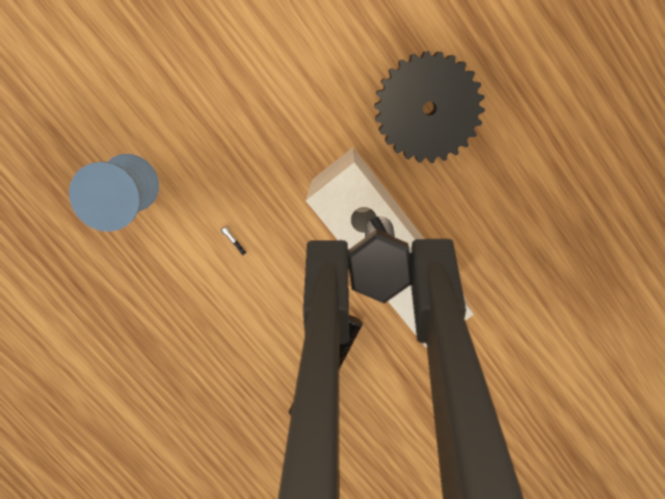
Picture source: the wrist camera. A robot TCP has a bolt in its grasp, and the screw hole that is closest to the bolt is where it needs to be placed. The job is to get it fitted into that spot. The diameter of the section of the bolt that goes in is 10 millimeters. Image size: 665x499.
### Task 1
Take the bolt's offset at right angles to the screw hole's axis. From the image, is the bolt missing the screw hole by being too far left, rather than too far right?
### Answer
No

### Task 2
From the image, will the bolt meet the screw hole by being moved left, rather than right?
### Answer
Yes

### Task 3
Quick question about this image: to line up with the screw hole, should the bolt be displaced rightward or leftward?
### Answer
It should be displaced leftward.

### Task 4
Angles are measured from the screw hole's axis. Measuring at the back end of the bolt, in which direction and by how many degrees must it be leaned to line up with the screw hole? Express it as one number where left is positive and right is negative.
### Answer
-3°

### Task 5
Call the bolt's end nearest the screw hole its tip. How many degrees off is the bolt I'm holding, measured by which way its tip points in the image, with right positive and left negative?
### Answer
3°

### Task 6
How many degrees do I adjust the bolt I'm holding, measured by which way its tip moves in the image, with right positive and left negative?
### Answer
-3°

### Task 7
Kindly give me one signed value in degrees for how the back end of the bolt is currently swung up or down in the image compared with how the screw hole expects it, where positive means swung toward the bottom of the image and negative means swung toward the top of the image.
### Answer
-5°

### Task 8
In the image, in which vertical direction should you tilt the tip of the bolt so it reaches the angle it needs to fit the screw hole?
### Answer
Up

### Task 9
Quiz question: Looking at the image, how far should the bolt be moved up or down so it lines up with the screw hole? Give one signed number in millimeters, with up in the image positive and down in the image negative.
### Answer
-6.2 mm

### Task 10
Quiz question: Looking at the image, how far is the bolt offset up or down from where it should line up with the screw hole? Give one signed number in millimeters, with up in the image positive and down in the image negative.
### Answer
+6.2 mm

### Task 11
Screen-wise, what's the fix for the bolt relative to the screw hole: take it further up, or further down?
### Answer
Take it further down on the screen.
